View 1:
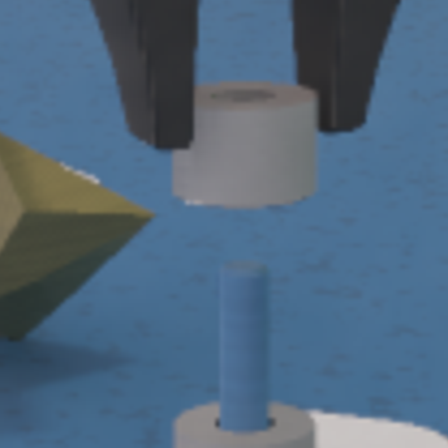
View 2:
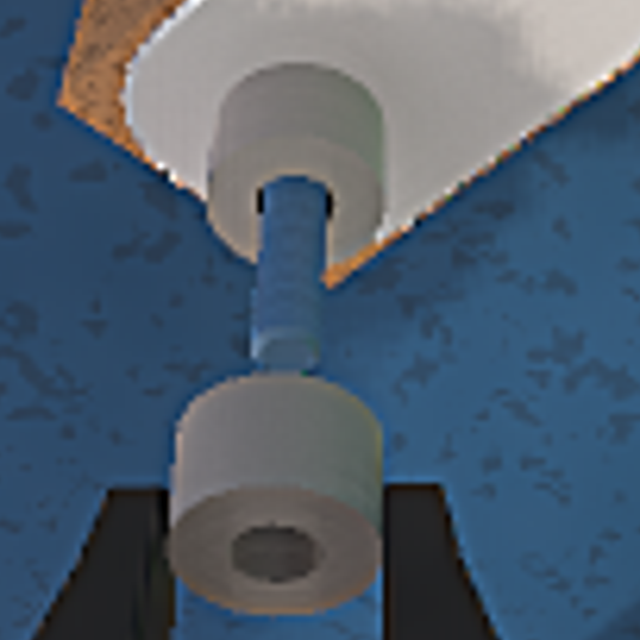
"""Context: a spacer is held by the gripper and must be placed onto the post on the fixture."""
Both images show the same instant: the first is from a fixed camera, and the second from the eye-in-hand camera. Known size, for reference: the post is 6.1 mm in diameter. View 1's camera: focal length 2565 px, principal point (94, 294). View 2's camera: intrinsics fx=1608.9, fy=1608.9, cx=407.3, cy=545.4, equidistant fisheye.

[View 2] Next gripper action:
It's lined up and straight, so push it straight on.
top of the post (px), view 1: (243, 265)
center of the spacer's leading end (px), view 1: (243, 191)
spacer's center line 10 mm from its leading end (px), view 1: (243, 109)
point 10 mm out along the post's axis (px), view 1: (243, 184)
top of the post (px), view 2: (285, 356)
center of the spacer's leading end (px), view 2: (280, 440)
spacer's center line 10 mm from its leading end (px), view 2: (275, 536)
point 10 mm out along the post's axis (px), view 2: (280, 444)
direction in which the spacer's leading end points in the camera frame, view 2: [-0.01, -0.80, 0.60]
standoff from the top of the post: 9.3 mm
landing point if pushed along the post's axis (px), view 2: (284, 360)
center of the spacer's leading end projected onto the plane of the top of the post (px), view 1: (244, 266)
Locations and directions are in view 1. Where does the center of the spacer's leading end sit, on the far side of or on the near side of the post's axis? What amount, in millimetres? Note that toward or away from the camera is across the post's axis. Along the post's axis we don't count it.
near side, 0.5 mm
